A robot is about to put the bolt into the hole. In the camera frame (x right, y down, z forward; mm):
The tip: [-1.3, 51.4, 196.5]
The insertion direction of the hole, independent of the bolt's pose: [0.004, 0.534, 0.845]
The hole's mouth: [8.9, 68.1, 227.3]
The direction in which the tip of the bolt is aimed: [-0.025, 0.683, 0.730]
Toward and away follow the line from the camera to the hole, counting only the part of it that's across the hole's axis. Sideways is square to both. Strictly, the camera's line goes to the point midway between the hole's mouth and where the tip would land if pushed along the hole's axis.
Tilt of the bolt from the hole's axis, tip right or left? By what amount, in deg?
Left, 1 degree
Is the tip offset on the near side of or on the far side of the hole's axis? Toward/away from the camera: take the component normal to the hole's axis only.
Near side
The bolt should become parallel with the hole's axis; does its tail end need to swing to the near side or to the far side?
Near side
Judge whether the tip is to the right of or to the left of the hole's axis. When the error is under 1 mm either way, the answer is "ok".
Left
